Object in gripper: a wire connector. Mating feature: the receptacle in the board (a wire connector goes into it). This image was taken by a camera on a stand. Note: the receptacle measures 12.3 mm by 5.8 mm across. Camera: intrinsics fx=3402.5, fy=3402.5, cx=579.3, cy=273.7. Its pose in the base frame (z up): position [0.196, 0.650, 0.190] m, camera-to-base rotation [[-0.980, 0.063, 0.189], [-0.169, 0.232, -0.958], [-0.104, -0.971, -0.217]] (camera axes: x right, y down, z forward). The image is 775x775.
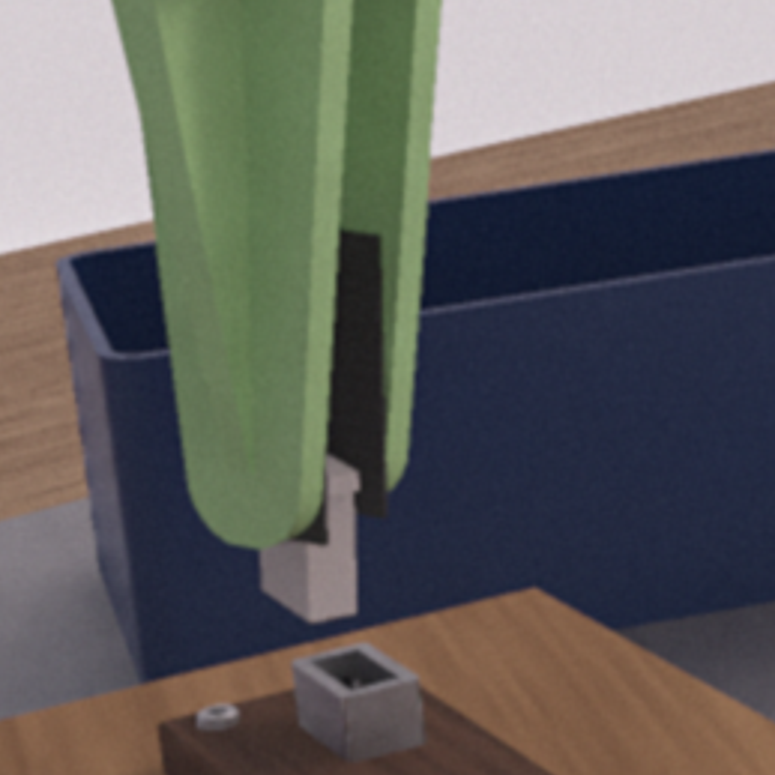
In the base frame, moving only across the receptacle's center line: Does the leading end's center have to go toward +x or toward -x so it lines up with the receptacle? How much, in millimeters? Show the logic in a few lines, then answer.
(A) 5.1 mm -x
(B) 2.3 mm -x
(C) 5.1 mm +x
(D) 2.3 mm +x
Move to the right ≈ 3.9 mm, along [-0.96, -0.28, 0.00]
Move further from the camera ≈ 5.3 mm, along [0.28, -0.96, 0.00]
x: 3.9 × -0.96 + 5.3 × 0.28 = -2.3 mm
So: B
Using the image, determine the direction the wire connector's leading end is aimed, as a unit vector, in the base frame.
[0.10, -0.01, -1.00]
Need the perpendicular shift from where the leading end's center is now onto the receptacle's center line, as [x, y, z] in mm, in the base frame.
[-2.3, -6.1, 0.0]
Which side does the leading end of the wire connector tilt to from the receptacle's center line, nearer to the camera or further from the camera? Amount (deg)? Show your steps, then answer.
Leading end at x=308, y=603
10 mm back along its center line: x=306, y=514
If it were straight, that would be at x=297, y=513
The difference has a component of 1.0 px nearer to the camera
At about 2.6 px/mm, that's 1.0 / 2.6 = 0.4 mm
Its tail end leans asin(0.4 / 10) = 2° that way, so its leading end points further from the camera
So: 2° further
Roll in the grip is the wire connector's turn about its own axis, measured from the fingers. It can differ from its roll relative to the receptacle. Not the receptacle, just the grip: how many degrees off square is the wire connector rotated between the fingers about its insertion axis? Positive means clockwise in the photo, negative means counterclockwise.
29°
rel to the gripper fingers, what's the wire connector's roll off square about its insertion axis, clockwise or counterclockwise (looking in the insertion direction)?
clockwise
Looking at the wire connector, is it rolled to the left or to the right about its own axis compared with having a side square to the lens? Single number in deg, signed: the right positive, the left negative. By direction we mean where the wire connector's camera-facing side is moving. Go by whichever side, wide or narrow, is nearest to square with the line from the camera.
25
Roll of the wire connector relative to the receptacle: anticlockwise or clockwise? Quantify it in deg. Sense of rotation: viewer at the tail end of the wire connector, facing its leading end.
4° anticlockwise
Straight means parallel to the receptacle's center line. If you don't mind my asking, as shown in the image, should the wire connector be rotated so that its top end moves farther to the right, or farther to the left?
Its top end should move 5° farther to the left.
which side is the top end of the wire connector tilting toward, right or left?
right
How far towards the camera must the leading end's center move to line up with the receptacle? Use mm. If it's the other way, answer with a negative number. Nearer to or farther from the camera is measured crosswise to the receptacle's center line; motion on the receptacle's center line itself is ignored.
-5.3
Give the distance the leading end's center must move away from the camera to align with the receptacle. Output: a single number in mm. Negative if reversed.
5.3
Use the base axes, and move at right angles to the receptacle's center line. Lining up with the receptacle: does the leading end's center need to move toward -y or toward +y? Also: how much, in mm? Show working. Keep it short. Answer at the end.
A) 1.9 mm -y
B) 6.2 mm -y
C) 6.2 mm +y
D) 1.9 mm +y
Move to the right ≈ 3.9 mm, along [-0.96, -0.28, 0.00]
Move further from the camera ≈ 5.3 mm, along [0.28, -0.96, 0.00]
y: 3.9 × -0.28 + 5.3 × -0.96 = -6.2 mm
So: B
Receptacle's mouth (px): x=354, y=669
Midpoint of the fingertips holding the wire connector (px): x=300, y=521
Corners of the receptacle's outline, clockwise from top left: x=309, y=661, x=357, y=649, x=400, y=677, x=350, y=690
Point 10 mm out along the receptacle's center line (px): x=343, y=582
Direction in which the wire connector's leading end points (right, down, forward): [0.01, 0.97, 0.25]
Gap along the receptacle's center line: 9.8 mm
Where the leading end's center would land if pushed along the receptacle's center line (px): x=319, y=690
